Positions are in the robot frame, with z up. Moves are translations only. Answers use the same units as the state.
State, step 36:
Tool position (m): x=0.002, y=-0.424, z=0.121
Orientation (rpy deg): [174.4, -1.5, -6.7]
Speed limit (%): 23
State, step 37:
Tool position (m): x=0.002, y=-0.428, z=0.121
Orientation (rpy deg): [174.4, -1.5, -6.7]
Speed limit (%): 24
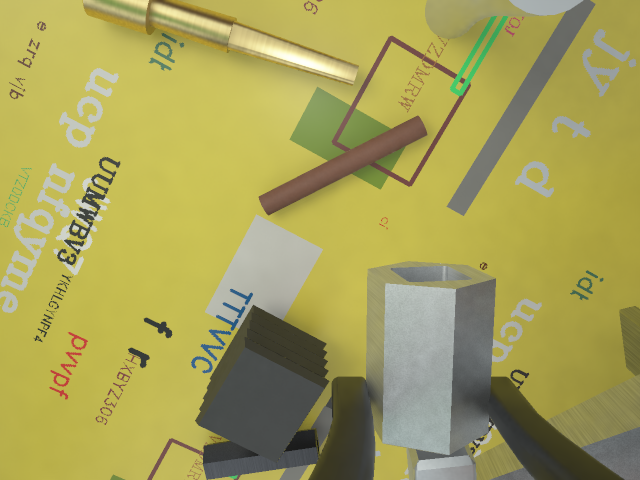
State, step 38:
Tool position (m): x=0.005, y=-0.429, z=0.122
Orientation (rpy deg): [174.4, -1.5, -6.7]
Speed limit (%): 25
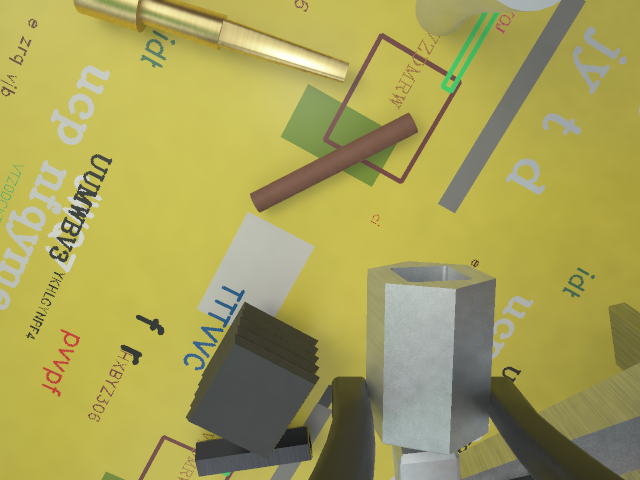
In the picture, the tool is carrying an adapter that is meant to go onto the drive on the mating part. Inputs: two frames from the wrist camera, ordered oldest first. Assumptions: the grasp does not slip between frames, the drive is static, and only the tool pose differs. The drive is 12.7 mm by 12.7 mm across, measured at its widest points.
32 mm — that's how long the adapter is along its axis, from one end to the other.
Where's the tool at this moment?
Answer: x=0.005, y=-0.429, z=0.122
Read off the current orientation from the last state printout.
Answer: [174.4, -1.5, -6.7]
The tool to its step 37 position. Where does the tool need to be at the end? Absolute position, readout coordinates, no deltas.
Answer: x=0.002, y=-0.428, z=0.121
